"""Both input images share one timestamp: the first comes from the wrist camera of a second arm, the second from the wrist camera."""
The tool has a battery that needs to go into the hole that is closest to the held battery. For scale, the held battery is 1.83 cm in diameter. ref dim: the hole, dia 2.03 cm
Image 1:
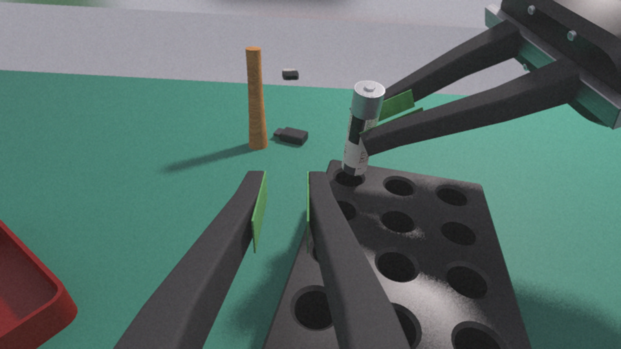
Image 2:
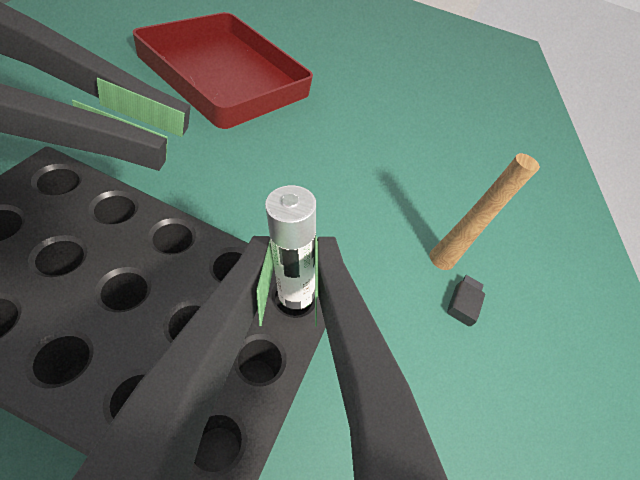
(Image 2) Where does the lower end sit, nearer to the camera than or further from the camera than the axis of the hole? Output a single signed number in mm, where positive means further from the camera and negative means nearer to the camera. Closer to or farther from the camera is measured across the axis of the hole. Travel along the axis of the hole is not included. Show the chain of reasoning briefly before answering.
Image 2: lower end at (296, 292), hole at (294, 296)
Image 1: lower end at (354, 166), hole at (349, 176)
Let g be the gap along the axis, d the offset away from image 2's camera, and s the offset to the right in image 2
s ≈ 0.5 mm
In image 2 it looks 1.9 mm out along the axis: 0.47 g + 0.88 d = 1.9
In image 1 it looks 7.5 mm out along the axis: 0.82 g - 0.05 d + 0.57 s = 7.5
Solving: g = 8.6 mm, d = -2.5 mm
Final answer: -2.5
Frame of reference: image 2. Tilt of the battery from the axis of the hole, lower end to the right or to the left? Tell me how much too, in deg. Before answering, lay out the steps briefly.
Lower end at (296, 292)
50 mm back along its center line: (292, 229)
If it were straight, that would be at (316, 233)
The difference has a component of 24.6 px to the left
At about 2.56 px/mm, that's 24.6 / 2.56 = 9.6 mm
Its top leans asin(9.6 / 50) = 11° that way, so its lower end points to the right
Final answer: Right, 11°
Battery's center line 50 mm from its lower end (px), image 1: (365, 109)
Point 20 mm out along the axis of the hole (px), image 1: (352, 153)
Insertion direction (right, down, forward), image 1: [-0.04, 0.82, 0.58]
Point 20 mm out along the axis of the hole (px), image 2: (300, 277)
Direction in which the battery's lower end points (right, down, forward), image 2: [-0.02, 0.61, 0.79]
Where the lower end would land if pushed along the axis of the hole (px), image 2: (293, 300)
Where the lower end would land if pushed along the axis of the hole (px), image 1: (352, 176)
